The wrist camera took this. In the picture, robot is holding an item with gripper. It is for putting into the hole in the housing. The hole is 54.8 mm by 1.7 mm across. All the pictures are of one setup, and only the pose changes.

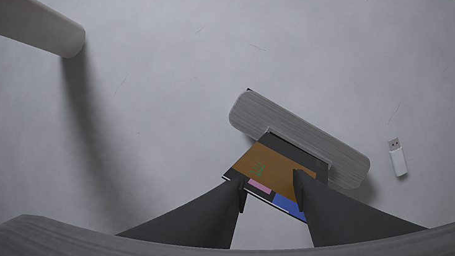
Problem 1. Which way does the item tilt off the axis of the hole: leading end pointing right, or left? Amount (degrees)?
Right, 13.1°

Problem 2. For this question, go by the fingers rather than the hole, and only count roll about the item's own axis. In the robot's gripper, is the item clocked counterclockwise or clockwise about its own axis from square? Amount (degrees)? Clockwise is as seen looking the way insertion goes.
Clockwise, 27.2°

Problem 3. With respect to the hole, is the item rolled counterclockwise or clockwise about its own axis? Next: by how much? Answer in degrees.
Counterclockwise, 2.9°

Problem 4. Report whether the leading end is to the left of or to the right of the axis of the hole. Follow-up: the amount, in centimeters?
Left, 0.27 cm

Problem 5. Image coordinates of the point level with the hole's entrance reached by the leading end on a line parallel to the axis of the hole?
[296, 147]

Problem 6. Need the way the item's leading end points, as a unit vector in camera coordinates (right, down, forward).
[0.22, -0.16, 0.96]

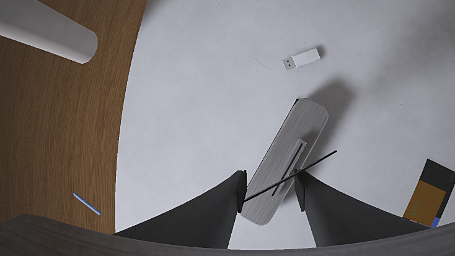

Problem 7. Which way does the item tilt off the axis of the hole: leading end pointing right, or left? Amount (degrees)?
Right, 1.2°

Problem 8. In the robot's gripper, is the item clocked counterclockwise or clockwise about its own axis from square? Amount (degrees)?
Counterclockwise, 27.0°

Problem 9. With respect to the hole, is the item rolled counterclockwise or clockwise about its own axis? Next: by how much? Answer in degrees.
Clockwise, 32.3°

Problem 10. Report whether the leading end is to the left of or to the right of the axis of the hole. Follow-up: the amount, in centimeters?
Left, 0.64 cm

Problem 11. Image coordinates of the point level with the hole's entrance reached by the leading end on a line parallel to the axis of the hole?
[280, 174]

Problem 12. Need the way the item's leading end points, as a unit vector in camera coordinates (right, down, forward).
[0.03, 0.28, 0.96]

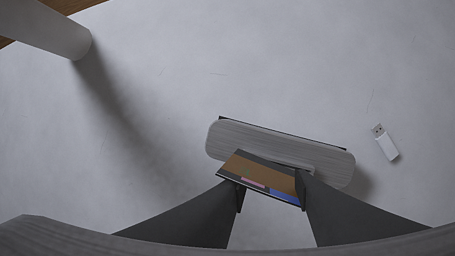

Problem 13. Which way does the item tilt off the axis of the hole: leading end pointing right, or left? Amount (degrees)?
Right, 0.3°

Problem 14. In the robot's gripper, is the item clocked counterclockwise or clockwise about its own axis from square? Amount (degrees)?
Clockwise, 23.2°

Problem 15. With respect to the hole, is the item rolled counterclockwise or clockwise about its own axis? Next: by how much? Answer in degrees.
Clockwise, 7.3°

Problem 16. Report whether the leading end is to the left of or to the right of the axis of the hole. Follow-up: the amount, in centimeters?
Left, 0.66 cm

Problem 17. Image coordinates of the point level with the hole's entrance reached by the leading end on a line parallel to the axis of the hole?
[270, 160]

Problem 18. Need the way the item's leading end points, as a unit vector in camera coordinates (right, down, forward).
[-0.01, 0.02, 1.00]

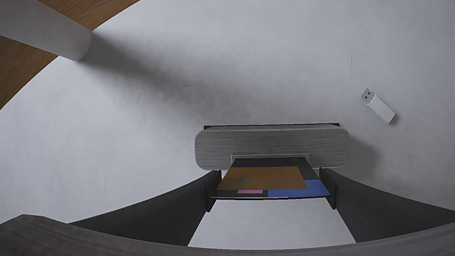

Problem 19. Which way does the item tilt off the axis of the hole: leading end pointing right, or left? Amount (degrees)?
0.0°

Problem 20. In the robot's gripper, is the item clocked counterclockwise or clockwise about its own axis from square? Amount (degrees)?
0.0°

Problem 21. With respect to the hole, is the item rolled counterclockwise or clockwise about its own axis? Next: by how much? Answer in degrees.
0.0°

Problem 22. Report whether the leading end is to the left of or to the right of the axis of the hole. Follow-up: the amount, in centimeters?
0.00 cm

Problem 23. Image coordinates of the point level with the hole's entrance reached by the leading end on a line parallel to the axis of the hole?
[270, 159]

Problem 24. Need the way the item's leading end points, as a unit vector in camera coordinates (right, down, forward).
[0.00, -0.01, 1.00]

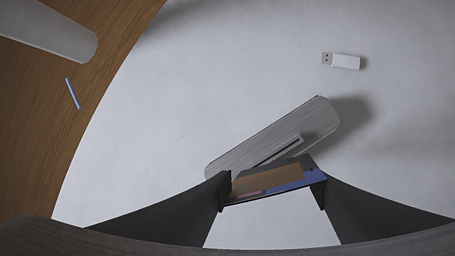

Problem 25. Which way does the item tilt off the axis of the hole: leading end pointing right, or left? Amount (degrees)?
Right, 0.8°

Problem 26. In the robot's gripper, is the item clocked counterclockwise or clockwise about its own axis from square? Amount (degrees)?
Counterclockwise, 14.5°

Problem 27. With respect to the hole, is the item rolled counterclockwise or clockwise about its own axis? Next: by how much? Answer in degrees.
Clockwise, 16.9°

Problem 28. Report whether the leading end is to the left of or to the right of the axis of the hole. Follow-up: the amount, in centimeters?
Right, 0.29 cm

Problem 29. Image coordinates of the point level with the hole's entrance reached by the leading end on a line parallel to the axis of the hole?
[274, 160]

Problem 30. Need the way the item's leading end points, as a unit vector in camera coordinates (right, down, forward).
[0.05, 0.04, 1.00]
